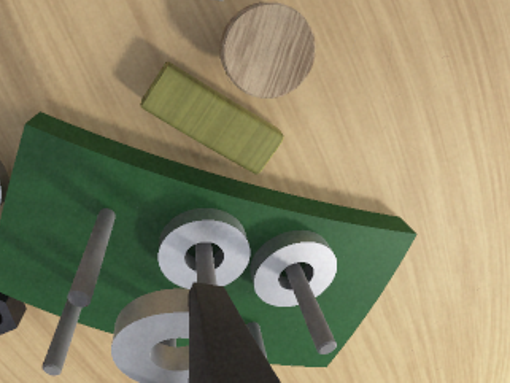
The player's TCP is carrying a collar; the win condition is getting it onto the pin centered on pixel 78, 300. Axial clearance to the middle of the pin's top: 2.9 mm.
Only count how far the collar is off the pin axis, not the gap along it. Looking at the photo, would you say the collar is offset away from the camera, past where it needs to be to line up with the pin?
Yes

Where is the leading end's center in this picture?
(178, 330)

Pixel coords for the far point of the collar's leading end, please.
(168, 365)

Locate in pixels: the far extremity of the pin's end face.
(78, 306)

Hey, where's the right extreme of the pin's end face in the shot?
(87, 302)

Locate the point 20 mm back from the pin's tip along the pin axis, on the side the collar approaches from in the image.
(65, 339)

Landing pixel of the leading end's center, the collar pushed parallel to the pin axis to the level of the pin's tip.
(178, 325)
